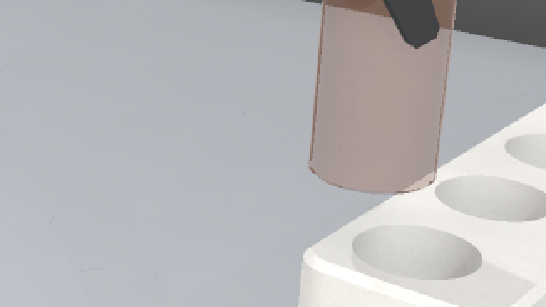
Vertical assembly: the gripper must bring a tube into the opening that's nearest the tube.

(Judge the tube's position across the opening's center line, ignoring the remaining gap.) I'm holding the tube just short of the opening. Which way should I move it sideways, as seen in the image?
Right.

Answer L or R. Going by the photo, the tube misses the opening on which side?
L

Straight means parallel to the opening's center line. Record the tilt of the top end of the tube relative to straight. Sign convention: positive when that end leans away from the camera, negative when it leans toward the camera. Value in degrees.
3°

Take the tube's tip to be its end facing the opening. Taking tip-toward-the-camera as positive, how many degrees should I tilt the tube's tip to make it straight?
-3 degrees

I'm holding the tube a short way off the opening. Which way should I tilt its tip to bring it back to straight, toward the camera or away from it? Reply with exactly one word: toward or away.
away

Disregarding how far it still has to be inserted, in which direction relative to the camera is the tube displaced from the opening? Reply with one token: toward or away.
away
